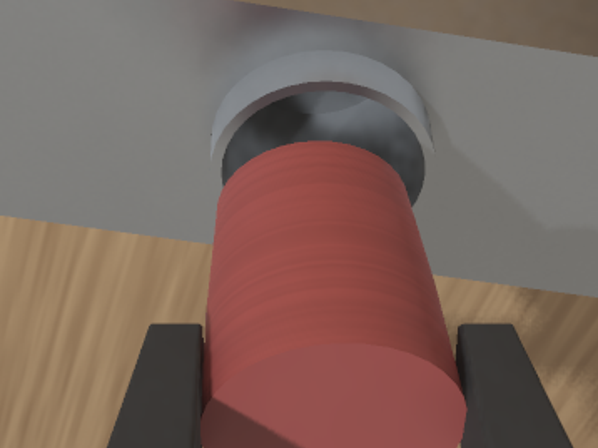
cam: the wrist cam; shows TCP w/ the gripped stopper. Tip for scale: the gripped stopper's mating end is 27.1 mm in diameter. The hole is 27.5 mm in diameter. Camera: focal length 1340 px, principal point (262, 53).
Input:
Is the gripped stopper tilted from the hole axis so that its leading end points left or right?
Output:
left
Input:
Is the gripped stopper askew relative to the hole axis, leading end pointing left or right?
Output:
left
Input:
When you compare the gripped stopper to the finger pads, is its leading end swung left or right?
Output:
left
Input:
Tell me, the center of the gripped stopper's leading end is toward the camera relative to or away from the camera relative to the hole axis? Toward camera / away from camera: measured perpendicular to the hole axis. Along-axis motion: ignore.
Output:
toward
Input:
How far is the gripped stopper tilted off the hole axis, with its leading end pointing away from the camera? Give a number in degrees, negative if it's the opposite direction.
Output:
-6
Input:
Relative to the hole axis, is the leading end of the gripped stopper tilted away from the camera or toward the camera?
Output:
toward
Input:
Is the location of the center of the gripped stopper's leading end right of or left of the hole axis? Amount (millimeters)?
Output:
left, 2 mm
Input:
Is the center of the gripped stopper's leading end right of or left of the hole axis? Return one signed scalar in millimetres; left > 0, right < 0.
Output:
2
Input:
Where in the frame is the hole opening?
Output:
(323, 173)
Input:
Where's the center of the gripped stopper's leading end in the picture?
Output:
(312, 211)
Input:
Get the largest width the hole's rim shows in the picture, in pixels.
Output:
203 px
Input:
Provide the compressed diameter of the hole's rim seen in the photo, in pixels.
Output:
158 px
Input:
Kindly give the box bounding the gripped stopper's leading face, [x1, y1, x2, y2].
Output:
[216, 141, 407, 275]
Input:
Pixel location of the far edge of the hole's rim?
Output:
(326, 249)
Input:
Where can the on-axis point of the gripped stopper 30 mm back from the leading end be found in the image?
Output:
(332, 411)
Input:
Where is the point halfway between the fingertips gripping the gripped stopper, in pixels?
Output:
(329, 359)
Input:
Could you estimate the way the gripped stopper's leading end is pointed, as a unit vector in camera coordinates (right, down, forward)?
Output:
[-0.04, -0.63, 0.77]
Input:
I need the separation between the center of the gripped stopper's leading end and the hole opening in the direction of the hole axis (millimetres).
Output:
12 mm
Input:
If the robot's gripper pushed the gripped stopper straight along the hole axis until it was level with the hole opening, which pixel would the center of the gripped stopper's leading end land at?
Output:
(309, 151)
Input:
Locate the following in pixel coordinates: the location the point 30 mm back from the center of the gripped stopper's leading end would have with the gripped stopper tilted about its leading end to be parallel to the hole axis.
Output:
(321, 395)
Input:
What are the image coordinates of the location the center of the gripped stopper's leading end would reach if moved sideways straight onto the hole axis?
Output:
(326, 234)
